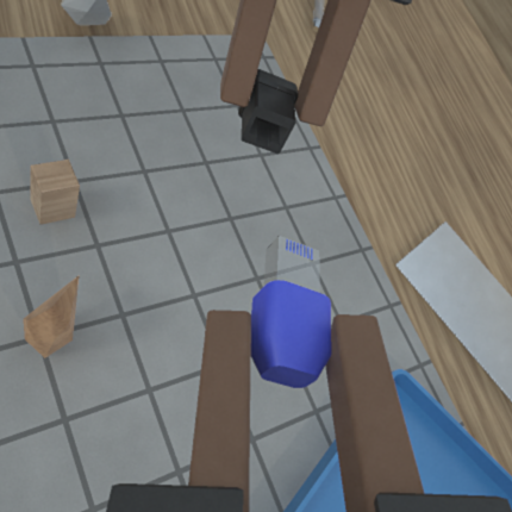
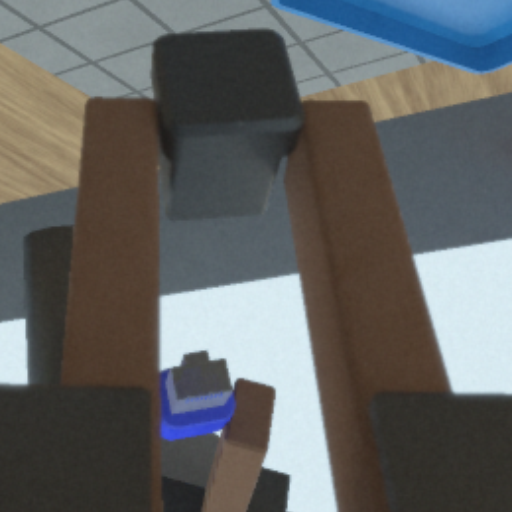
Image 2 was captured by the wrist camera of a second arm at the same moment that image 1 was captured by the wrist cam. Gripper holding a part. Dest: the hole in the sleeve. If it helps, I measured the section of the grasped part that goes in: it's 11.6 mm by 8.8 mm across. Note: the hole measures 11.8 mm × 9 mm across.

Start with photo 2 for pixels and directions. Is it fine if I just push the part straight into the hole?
No. Tilt the part's back end 2.5° right and 7.5° toward the camera, pivoting on its leading end. Roll it 4.7° counterclockwise, as seen from its back end. Move the part 5.3 mm left and 6.3 mm away from the camera. Then guide it straight in.
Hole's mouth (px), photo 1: (268, 131)
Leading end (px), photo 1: (292, 249)
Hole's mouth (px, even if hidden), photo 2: (210, 176)
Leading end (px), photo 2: (201, 378)
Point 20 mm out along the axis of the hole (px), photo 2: (199, 241)
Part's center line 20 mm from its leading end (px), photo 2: (192, 398)
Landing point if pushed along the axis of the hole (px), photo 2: (238, 219)
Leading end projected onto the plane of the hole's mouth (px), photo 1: (285, 115)
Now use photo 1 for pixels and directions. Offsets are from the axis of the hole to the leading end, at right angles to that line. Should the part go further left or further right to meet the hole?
left
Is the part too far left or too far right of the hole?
right
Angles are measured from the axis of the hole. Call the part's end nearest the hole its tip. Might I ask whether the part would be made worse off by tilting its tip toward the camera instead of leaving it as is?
Yes
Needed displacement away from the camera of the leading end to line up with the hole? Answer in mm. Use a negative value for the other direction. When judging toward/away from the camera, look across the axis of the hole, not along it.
5.6
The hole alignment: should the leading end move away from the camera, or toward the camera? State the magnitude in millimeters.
Away, 5.6 mm
